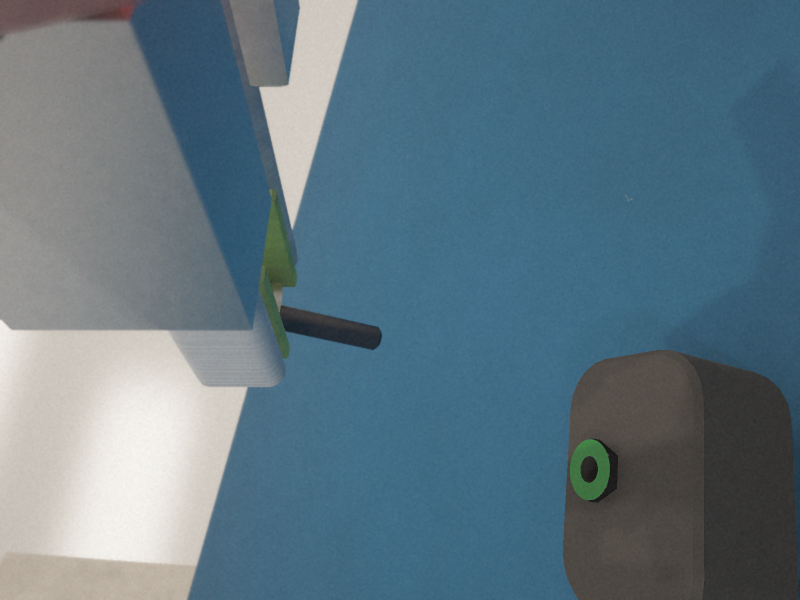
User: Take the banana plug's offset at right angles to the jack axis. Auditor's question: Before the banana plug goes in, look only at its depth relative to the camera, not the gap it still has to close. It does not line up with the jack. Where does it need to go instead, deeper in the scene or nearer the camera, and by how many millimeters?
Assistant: Nearer the camera, 6.1 mm

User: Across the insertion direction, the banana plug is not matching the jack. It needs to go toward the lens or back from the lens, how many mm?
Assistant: Toward the lens, 6.1 mm.

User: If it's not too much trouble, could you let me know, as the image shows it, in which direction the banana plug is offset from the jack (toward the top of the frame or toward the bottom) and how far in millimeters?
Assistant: Toward the top of the frame, 15.0 mm

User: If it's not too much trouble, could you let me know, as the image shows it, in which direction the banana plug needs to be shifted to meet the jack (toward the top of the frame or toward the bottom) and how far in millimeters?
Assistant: Toward the bottom of the frame, 15.0 mm
